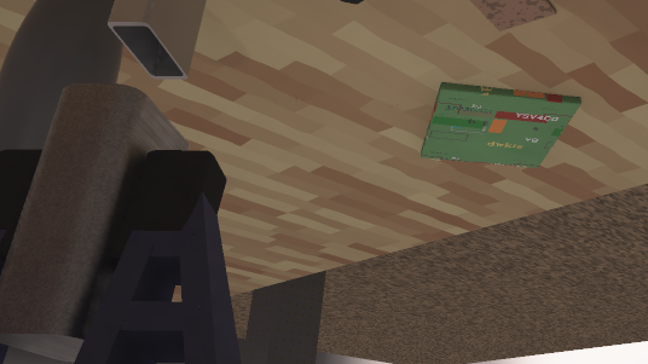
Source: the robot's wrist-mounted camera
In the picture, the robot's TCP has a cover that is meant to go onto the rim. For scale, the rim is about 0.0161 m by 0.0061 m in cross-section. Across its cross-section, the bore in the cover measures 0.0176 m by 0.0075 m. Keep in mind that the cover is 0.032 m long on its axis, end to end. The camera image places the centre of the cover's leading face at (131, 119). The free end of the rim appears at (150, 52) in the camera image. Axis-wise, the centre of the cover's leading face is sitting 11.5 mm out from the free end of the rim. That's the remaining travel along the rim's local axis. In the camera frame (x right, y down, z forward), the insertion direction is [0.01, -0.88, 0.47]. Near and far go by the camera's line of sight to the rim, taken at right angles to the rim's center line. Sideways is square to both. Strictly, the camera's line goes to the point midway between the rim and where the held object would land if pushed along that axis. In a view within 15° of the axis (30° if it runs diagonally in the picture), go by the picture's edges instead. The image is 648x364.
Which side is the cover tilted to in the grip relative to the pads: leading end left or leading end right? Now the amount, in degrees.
0°

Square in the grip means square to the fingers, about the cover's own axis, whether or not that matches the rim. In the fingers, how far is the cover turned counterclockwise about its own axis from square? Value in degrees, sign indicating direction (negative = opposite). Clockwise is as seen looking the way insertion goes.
0

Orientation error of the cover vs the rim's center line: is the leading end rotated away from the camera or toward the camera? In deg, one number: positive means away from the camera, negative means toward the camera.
0

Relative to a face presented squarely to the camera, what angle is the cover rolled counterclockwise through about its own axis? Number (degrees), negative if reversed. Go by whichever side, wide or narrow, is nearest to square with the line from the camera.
30
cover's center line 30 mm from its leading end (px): (72, 331)
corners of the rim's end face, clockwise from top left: (104, 21), (147, 22), (189, 79), (152, 79)
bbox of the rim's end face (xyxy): [104, 21, 189, 79]
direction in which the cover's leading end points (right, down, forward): [0.01, -0.88, 0.47]
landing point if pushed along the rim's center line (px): (150, 52)
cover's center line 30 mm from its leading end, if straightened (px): (72, 331)
